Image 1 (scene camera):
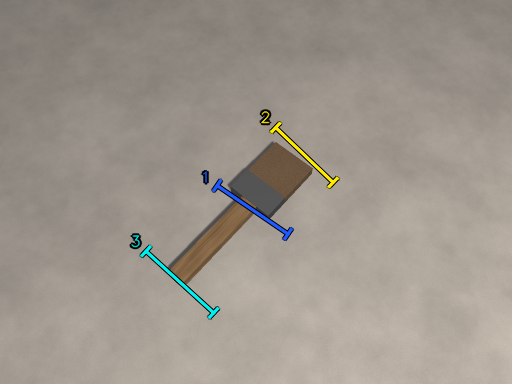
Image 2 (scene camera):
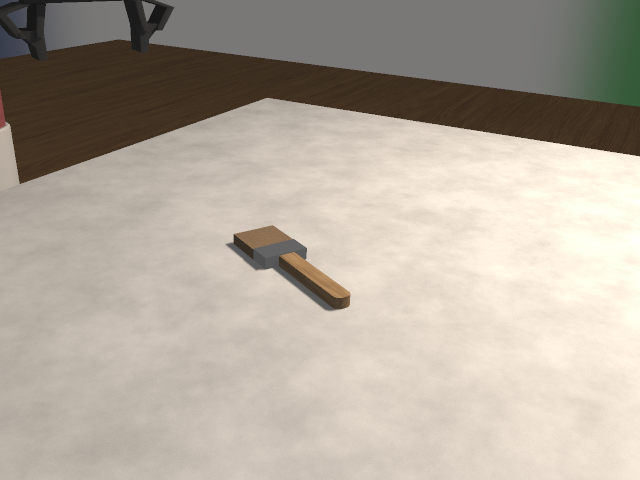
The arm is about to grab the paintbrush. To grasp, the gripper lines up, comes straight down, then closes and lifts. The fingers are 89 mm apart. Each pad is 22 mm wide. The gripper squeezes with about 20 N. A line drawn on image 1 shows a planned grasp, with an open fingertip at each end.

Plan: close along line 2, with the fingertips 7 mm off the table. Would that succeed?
No.
